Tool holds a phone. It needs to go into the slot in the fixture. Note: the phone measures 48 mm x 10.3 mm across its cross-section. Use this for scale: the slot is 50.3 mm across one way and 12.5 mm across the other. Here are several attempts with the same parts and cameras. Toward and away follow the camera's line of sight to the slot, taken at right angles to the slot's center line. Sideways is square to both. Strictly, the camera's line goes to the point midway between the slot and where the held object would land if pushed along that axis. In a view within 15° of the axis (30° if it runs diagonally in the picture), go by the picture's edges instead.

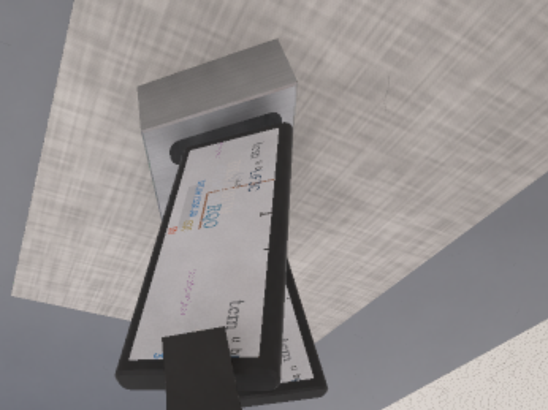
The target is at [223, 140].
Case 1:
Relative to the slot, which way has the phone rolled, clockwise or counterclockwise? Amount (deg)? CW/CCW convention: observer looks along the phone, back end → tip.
6 deg counterclockwise

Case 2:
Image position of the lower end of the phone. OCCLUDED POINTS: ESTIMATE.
[235, 145]

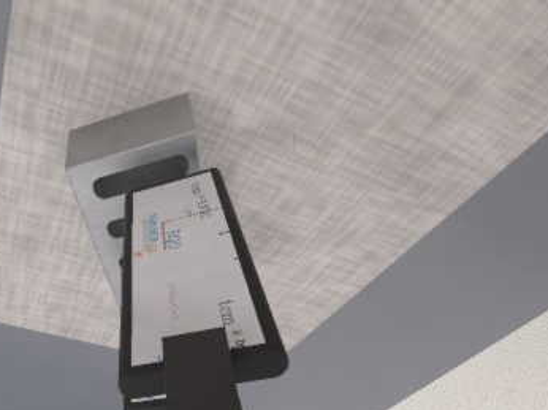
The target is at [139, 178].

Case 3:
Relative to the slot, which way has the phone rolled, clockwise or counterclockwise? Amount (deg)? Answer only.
0 deg

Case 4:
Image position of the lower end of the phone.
[171, 188]

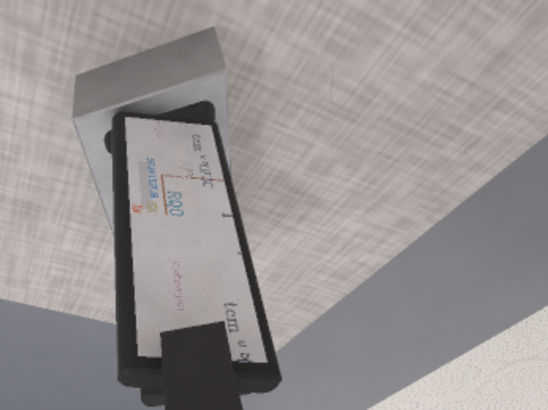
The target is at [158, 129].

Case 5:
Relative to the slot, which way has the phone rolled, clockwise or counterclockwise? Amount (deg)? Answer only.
23 deg clockwise

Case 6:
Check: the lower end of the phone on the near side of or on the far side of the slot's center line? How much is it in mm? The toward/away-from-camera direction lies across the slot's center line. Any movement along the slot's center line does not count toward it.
0.8 mm to the near side

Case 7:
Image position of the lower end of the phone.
[164, 127]
